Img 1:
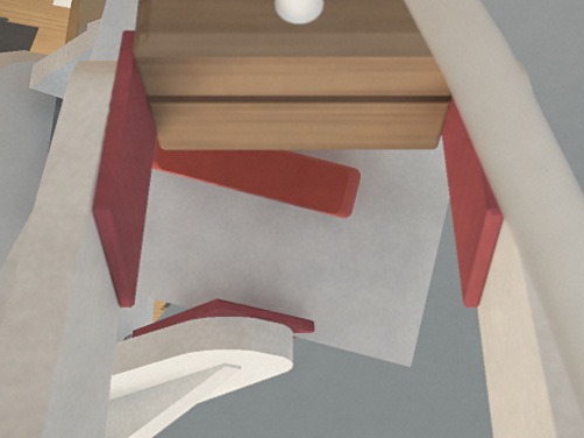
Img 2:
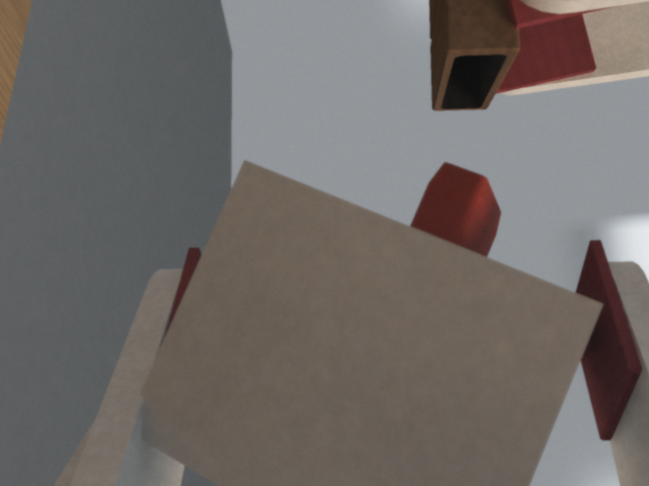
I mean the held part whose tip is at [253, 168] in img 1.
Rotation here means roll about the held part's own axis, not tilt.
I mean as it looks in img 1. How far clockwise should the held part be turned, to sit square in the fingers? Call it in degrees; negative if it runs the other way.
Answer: -14.5
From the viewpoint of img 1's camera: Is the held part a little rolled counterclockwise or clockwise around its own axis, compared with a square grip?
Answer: Clockwise
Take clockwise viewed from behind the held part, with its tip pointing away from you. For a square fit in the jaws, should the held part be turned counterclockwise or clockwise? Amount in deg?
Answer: Clockwise, 14.5 degrees
